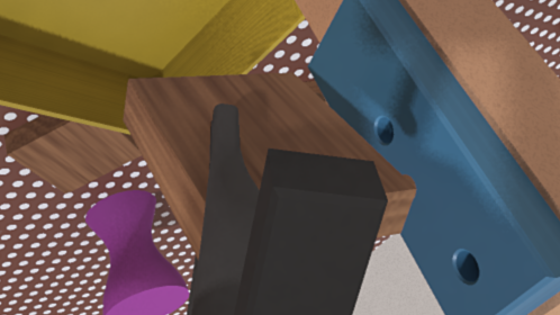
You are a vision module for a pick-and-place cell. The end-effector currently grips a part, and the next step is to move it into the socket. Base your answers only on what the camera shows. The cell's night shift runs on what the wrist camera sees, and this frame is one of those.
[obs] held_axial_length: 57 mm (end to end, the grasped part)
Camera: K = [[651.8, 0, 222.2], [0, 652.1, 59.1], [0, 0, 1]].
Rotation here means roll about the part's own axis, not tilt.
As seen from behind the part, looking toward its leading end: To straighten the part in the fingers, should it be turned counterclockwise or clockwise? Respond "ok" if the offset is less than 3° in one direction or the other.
ok
